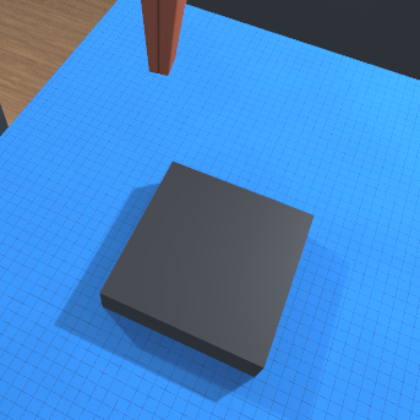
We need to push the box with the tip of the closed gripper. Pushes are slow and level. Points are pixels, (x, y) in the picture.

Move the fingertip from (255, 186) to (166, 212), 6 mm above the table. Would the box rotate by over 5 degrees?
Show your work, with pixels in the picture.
In the picture, it goes mostly left.
The center of mass is at (210, 260). Projected to the push's height, it's at (209, 264).
The push's line passes above the center of mass.
Pushing left, above the center of mass, turns it counterclockwise.
Answer: Yes.
